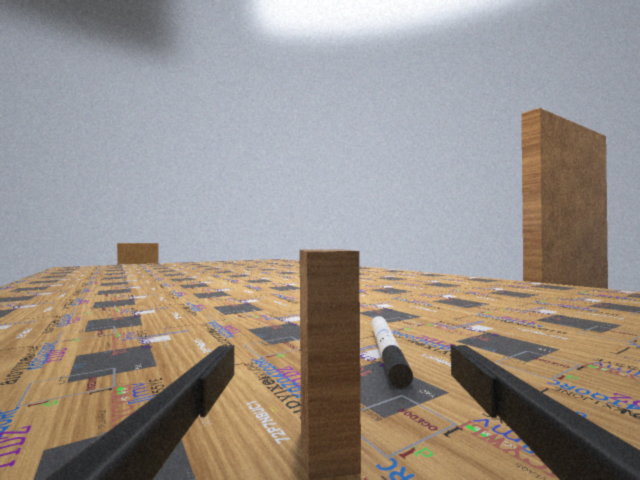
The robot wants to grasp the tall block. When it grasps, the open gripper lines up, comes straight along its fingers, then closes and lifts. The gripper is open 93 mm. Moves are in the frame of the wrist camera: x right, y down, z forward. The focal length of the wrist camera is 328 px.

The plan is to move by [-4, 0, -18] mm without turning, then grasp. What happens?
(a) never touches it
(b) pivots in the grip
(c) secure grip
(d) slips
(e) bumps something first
a

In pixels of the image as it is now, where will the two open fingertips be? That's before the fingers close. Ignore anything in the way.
[212, 376] and [459, 376]

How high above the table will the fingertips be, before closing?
47 mm

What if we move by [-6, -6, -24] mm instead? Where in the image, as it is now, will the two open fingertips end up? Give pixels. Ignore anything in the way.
[202, 367] and [461, 367]

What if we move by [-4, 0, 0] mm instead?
[224, 359] and [440, 359]

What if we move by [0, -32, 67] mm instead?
[261, 271] and [408, 270]

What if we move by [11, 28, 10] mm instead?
[263, 411] and [464, 411]

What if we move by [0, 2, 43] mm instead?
[254, 334] and [419, 334]

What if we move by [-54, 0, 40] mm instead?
[155, 333] and [323, 333]

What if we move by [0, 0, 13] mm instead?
[242, 349] and [439, 349]
